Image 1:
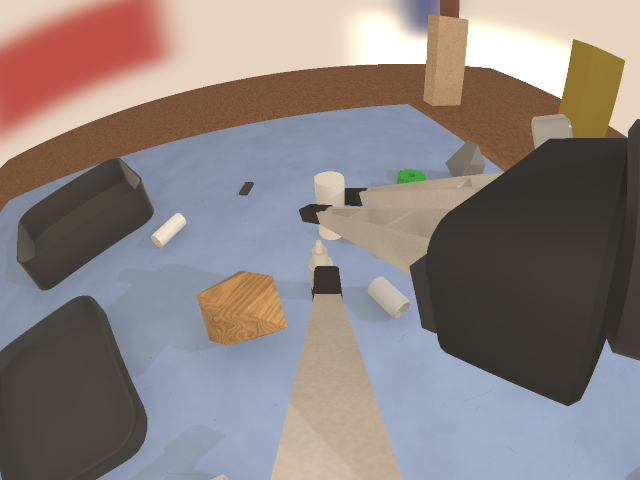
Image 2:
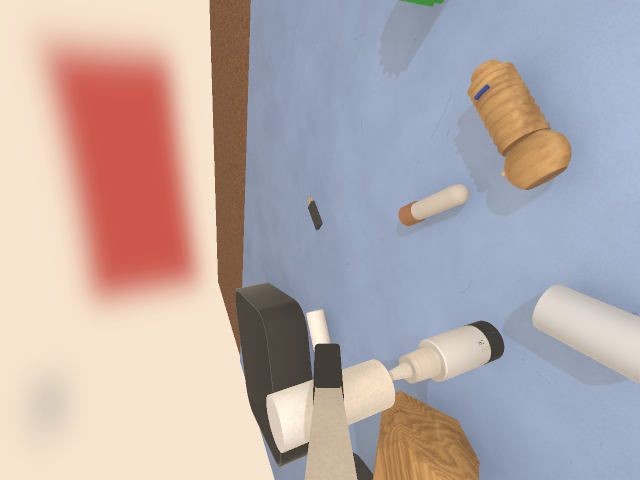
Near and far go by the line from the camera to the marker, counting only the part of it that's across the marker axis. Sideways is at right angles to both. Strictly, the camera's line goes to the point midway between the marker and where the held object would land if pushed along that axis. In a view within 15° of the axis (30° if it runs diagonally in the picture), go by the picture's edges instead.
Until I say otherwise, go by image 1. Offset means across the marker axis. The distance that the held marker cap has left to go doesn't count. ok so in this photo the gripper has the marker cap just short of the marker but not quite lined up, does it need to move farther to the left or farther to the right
farther to the left

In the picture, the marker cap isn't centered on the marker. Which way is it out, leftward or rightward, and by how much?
Rightward, 9.5 mm

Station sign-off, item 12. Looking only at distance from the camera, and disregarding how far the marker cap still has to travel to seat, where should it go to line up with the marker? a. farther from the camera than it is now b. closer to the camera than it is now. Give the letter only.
a

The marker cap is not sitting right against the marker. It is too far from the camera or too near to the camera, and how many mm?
Too near to the camera, by 2.6 mm.

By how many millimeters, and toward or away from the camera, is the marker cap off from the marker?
2.6 mm toward the camera.
